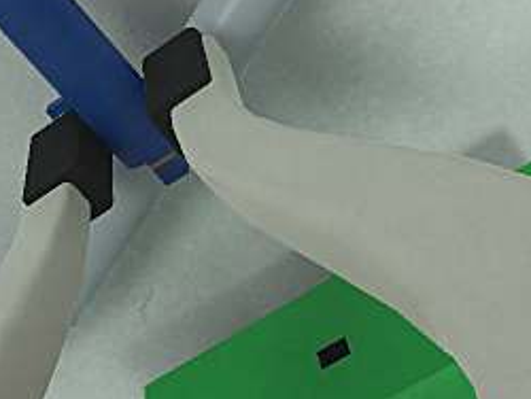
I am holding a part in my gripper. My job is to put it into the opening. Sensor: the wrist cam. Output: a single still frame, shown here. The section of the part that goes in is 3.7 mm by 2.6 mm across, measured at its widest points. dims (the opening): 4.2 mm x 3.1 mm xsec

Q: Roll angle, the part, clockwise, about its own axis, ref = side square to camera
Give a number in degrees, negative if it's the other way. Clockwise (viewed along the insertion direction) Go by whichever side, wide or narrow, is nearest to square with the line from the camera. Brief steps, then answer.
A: Across its tip, its midline runs from (167, 180) to (189, 167)
Square to the camera, that would run from (168, 183) to (189, 164)
So it's rolled about 23° clockwise
Final answer: 23
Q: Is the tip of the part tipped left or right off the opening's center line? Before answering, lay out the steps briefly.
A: Tip at (178, 173)
20 mm back along its center line: (81, 64)
If it were straight, that would be at (86, 60)
The difference has a component of 6.8 px left
At about 8.12 px/mm, that's 6.8 / 8.12 = 0.8 mm
Its back end leans asin(0.8 / 20) = 2° that way, so its tip points right
Final answer: right
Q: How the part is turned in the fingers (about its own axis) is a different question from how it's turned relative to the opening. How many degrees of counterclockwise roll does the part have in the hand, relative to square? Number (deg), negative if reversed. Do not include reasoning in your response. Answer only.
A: -7
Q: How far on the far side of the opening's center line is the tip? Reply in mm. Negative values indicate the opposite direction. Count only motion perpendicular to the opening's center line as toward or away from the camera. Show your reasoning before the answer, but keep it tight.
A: Tip at (178, 173), opening at (333, 353)
Gap along the axis ≈ 28.9 mm
Pushed straight in, it lands at (295, 318)
Its miss has a component of 51.1 px farther from the camera
Scale that way ≈ 5.02 px/mm
Offset = 51.1 / 5.02 = 10.2 mm
Final answer: 10.2
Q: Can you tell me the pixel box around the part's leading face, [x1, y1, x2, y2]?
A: [167, 161, 190, 186]
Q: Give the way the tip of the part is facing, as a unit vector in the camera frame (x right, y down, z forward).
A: [0.62, 0.72, 0.31]
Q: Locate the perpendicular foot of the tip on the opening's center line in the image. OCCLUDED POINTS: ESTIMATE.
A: (209, 199)
